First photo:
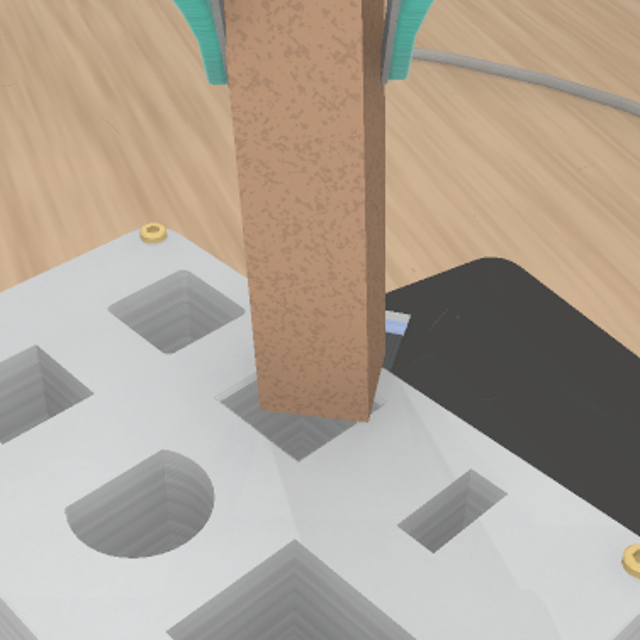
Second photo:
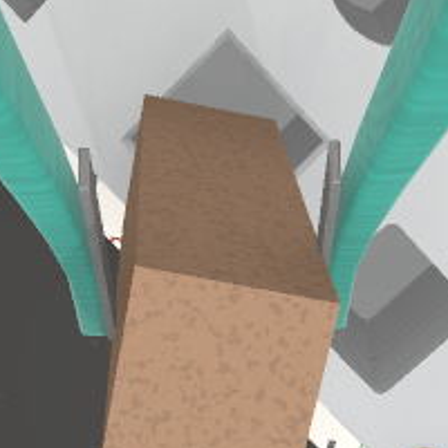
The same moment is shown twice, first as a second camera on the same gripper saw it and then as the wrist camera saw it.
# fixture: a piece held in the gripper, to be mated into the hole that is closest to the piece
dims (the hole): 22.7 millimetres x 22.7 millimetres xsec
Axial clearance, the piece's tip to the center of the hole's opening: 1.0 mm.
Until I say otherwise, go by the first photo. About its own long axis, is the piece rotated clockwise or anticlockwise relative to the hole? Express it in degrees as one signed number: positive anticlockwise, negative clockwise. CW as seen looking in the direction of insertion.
34.4
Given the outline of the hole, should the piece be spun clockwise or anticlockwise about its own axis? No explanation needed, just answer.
clockwise
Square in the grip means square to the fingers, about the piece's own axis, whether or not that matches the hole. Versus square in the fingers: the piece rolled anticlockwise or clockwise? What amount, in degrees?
12.5 degrees clockwise
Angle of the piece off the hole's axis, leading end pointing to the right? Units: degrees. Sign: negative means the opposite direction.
3.4
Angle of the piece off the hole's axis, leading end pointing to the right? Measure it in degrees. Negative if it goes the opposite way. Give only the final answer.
3.4
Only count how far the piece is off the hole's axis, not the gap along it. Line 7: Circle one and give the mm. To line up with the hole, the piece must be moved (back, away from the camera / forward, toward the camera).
Forward, toward the camera, 5 mm
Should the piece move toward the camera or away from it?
toward
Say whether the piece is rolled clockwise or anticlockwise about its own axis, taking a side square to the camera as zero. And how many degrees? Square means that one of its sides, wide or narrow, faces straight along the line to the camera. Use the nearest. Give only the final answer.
13.1 degrees clockwise
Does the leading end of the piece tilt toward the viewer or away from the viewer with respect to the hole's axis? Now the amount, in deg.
0.6 degrees away
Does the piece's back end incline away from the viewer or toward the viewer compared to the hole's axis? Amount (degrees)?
0.6 degrees toward
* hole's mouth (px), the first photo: (300, 399)
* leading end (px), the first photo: (324, 379)
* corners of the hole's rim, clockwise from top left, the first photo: (220, 397), (302, 348), (381, 401), (298, 457)
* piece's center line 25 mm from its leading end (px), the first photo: (319, 280)
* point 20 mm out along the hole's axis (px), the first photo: (302, 320)
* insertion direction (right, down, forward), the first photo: [-0.01, 0.79, 0.61]
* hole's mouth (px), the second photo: (226, 141)
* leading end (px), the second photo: (197, 173)
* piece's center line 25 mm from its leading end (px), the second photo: (201, 210)
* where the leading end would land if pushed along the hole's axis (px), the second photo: (197, 172)
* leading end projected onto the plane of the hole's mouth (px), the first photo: (324, 383)
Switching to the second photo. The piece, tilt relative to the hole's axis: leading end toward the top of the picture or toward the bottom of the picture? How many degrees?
0.6 degrees down
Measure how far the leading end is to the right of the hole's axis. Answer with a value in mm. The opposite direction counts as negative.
-5
